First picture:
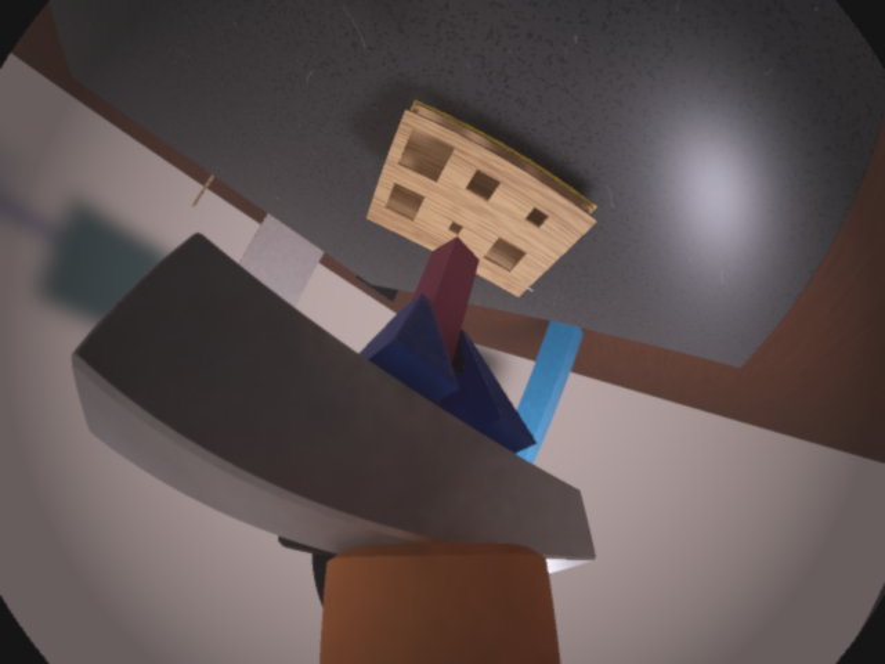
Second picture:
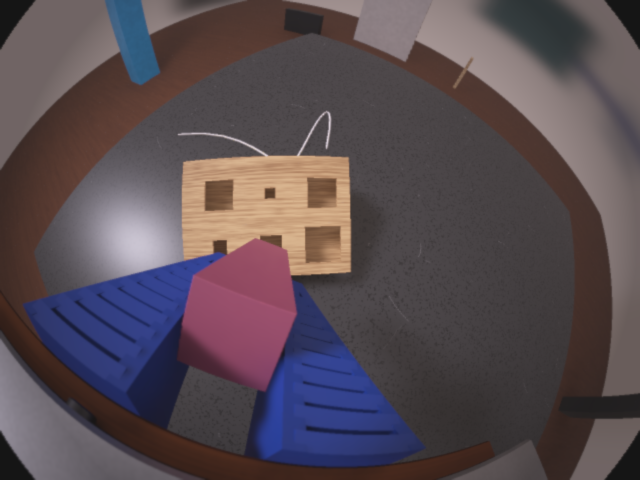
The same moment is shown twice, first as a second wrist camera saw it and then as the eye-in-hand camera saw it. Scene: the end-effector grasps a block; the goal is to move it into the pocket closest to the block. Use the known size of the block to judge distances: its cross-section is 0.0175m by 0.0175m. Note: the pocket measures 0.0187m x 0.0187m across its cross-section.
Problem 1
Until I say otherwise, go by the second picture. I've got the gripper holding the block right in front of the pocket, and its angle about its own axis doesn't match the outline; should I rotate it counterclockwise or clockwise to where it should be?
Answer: Rotate it 23° counterclockwise.
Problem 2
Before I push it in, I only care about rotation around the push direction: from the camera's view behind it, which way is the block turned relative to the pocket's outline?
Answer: Clockwise
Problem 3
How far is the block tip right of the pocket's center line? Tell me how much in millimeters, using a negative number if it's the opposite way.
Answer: 0.5
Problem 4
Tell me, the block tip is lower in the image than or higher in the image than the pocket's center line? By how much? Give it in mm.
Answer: Higher, 0.7 mm
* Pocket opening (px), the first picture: (482, 185)
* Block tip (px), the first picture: (456, 254)
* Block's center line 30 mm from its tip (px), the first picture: (441, 296)
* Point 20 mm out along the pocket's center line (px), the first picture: (477, 199)
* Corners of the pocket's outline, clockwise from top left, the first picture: (477, 169), (501, 182), (488, 201), (465, 188)
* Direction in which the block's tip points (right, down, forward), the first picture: [0.25, -0.79, 0.57]
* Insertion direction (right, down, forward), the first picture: [0.26, -0.79, 0.56]
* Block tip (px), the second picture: (265, 259)
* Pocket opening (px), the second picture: (271, 246)
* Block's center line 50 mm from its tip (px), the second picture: (253, 286)
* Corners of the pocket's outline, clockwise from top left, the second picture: (259, 235), (281, 234), (282, 256), (260, 257)
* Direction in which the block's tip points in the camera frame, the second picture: [-0.16, -0.08, 0.98]
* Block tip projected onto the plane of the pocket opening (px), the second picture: (271, 245)
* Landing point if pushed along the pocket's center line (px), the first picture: (481, 186)
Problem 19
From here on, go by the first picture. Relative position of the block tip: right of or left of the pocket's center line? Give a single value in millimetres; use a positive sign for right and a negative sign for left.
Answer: -0.6
